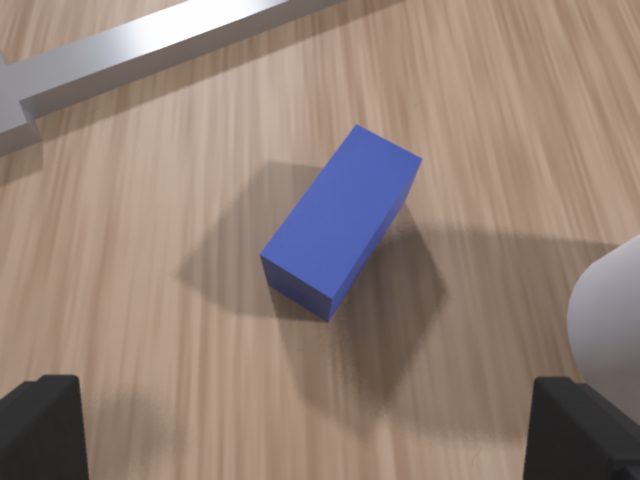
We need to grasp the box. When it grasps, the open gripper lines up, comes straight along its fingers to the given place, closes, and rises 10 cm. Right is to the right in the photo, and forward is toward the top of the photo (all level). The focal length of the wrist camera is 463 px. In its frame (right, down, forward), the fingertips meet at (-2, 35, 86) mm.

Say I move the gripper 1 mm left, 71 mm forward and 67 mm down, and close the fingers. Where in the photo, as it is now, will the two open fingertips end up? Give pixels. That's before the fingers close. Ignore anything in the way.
(198, 230) and (415, 232)

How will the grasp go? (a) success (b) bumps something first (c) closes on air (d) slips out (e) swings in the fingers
a
